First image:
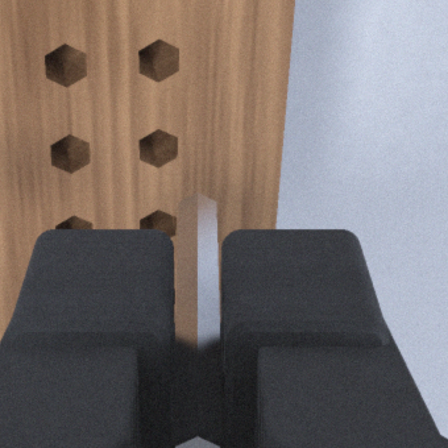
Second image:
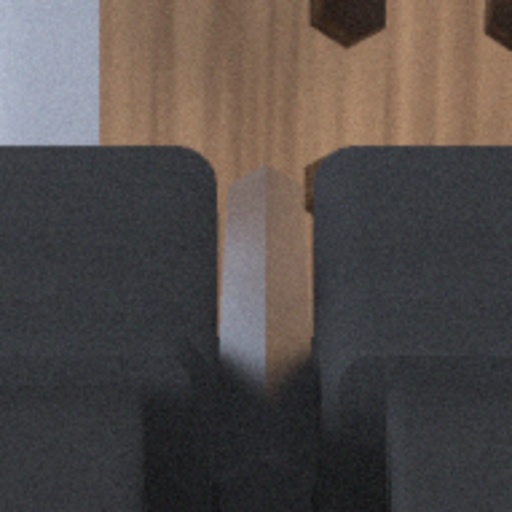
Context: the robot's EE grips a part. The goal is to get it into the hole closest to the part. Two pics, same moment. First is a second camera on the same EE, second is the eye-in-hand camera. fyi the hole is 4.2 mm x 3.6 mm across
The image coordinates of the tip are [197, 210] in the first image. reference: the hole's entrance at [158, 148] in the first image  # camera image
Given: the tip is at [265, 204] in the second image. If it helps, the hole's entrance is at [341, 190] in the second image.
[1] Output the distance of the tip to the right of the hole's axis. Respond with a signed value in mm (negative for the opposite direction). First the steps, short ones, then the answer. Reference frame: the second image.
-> Tip at [265, 204], hole at [341, 190]
Gap along the axis ≈ 9.5 mm
Pushed straight in, it lands at [298, 168]
Its miss has a component of 43.5 px left
Scale that way ≈ 20.45 px/mm
Offset = 43.5 / 20.45 = 2.1 mm
=> -2.1
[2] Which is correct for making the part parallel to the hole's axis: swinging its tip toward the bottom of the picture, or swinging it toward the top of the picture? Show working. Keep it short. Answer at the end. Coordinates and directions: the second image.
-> Tip at [265, 204]
30 mm back along its center line: [265, 460]
If it were straight, that would be at [112, 372]
The difference has a component of 85.1 px toward the bottom of the picture
At about 29.36 px/mm, that's 85.1 / 29.36 = 2.9 mm
Its rear end leans asin(2.9 / 30) = 6° that way, so its tip points toward the top of the picture
=> down
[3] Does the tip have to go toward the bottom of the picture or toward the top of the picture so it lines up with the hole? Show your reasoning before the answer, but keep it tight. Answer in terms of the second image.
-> Tip at [265, 204], hole at [341, 190]
Gap along the axis ≈ 9.5 mm
Pushed straight in, it lands at [298, 168]
Its miss has a component of 20.1 px toward the top of the picture
Scale that way ≈ 20.62 px/mm
Offset = 20.1 / 20.62 = 1.0 mm
=> down
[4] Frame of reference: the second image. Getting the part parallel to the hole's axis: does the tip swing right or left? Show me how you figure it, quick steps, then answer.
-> Tip at [265, 204]
30 mm back along its center line: [265, 460]
If it were straight, that would be at [112, 372]
The difference has a component of 148.5 px right
At about 29.76 px/mm, that's 148.5 / 29.76 = 5.0 mm
Its rear end leans asin(5.0 / 30) = 10° that way, so its tip points left
=> right
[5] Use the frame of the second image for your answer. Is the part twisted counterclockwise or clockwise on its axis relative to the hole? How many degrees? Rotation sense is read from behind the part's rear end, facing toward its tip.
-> 1° counterclockwise
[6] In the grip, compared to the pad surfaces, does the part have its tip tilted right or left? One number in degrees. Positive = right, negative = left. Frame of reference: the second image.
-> 0
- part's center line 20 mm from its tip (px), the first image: [197, 335]
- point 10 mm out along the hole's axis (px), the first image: [174, 206]
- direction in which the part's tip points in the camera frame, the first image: [0.00, -0.60, 0.80]
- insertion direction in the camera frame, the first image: [-0.17, -0.66, 0.73]
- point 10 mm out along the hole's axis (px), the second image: [310, 230]
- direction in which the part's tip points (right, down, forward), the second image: [0.00, -0.39, 0.92]
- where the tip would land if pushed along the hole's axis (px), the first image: [180, 155]
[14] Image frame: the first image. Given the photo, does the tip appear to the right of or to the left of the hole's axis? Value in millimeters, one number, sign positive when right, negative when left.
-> 1.8
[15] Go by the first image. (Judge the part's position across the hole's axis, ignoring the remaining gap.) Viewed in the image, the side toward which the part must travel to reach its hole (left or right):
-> Left
